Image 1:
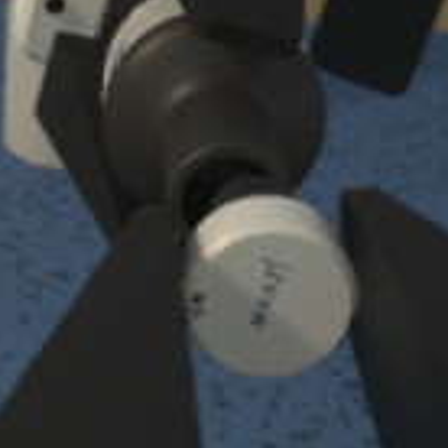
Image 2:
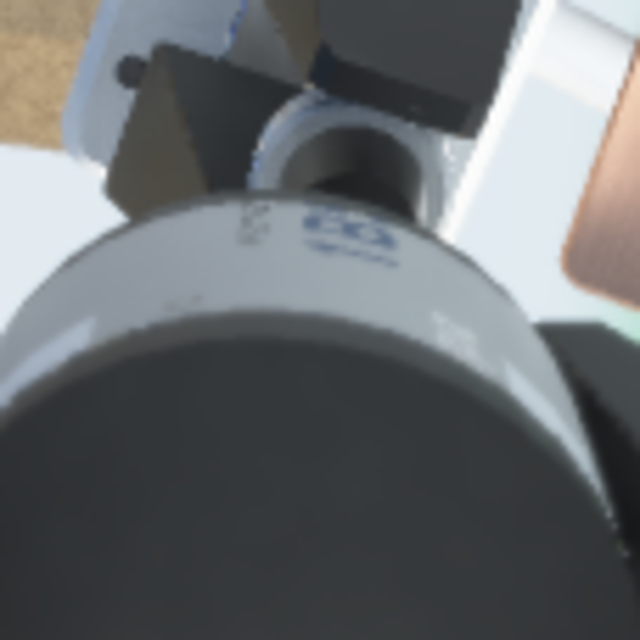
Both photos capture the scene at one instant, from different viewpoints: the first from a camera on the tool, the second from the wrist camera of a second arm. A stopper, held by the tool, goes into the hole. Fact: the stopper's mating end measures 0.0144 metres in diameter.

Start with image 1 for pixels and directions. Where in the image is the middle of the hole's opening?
[229, 202]

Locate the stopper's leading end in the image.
[254, 218]

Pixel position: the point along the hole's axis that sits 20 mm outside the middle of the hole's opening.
[241, 263]

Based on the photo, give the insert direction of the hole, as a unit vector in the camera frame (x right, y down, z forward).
[-0.01, -0.40, 0.92]

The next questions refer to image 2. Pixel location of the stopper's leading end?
[350, 239]

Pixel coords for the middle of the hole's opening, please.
[270, 308]

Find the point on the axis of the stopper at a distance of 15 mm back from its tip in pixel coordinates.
[351, 198]

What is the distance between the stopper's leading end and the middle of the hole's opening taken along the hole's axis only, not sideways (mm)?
20

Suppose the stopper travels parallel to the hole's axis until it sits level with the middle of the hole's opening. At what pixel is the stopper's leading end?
[357, 313]

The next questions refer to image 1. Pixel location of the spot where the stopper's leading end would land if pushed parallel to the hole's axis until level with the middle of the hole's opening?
[240, 160]

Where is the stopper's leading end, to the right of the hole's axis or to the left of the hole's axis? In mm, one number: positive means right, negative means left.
3

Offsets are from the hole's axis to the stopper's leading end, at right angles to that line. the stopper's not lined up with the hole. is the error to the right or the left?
to the right

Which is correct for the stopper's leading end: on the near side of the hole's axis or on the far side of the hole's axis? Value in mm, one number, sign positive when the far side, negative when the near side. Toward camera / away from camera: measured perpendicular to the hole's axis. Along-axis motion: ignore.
-6

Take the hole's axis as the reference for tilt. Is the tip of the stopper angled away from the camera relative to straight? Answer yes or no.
yes

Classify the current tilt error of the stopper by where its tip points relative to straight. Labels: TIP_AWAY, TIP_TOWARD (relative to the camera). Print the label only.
TIP_AWAY

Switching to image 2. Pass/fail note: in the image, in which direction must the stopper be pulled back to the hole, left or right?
Left
